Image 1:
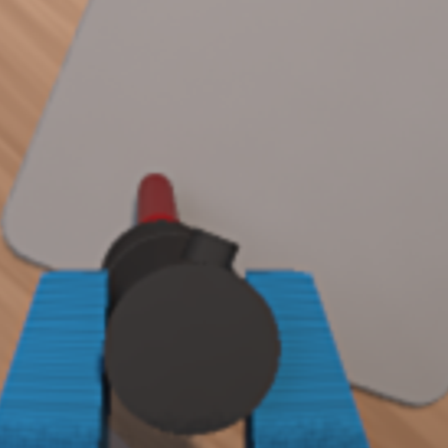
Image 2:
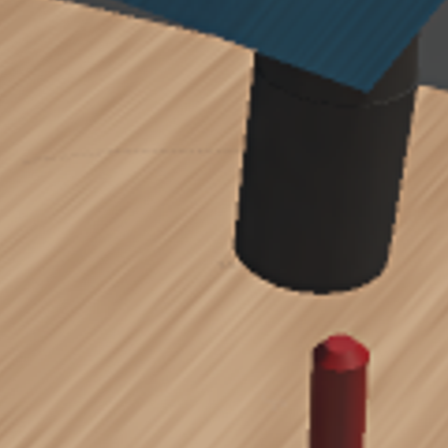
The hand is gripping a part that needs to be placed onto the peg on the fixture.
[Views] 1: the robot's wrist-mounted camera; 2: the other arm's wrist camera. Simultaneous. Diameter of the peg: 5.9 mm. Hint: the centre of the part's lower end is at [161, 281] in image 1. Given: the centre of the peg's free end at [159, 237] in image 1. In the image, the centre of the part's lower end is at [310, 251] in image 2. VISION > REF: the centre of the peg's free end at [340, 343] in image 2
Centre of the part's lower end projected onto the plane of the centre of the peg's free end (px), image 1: [160, 263]
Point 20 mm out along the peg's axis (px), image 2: [348, 168]
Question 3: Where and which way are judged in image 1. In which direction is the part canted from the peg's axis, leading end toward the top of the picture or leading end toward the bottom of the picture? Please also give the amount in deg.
Down, 5 degrees
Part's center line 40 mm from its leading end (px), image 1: [185, 334]
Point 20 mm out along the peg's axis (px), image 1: [162, 267]
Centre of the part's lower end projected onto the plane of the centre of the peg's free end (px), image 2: [307, 348]
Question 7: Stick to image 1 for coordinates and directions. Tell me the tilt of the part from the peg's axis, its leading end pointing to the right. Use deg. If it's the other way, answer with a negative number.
-2
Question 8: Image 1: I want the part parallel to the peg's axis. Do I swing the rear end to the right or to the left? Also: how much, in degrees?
Left, 2 degrees
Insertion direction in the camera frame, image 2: [0.04, 0.73, 0.68]
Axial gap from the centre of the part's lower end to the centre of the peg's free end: 11 mm
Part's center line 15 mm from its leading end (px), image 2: [329, 113]
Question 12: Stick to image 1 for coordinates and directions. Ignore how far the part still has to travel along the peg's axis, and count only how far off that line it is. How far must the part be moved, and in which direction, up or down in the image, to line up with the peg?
3 mm up
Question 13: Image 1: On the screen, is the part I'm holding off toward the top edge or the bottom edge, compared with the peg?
bottom
